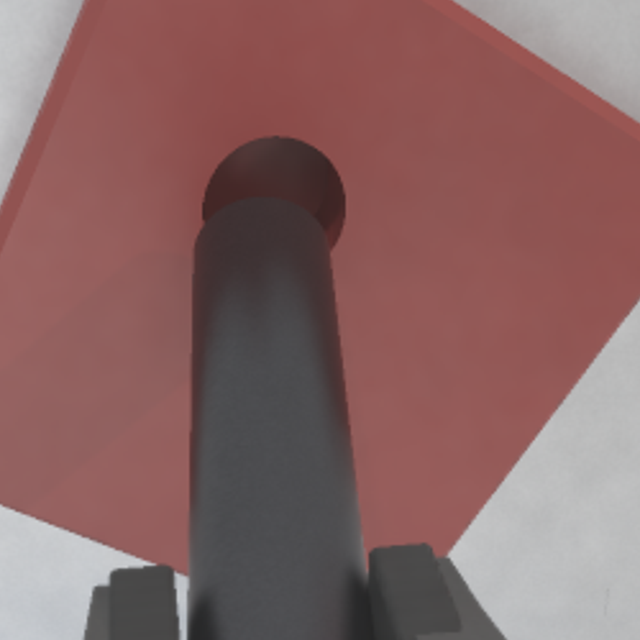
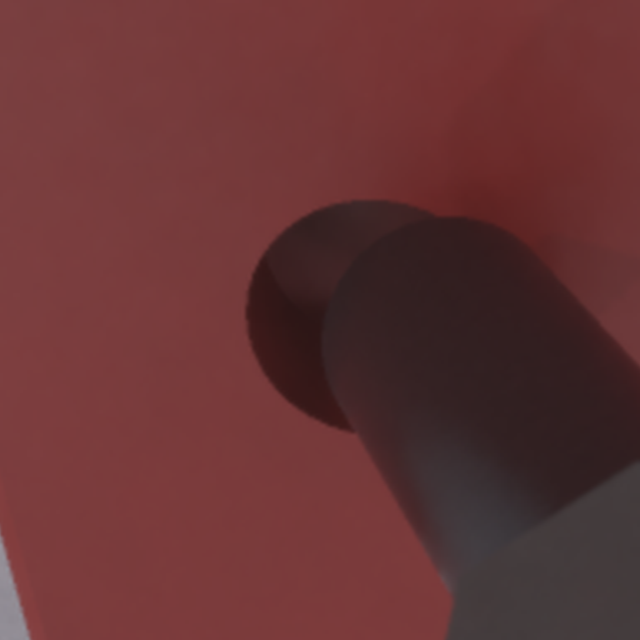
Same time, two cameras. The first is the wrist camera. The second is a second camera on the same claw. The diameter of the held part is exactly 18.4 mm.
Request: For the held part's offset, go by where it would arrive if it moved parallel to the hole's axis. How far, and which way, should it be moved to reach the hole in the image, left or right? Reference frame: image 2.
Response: 5.1 mm left
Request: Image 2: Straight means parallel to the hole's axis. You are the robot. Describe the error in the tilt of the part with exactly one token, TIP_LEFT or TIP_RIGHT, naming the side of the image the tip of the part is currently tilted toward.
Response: TIP_LEFT
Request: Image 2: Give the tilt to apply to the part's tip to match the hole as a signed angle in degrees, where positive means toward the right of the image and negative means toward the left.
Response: +15°
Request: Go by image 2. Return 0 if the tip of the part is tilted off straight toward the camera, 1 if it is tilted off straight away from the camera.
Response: 1
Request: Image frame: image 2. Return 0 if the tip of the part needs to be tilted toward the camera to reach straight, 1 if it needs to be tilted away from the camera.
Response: 0
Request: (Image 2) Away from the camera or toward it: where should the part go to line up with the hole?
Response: Away from it
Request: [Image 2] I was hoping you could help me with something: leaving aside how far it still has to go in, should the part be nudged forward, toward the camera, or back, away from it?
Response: back
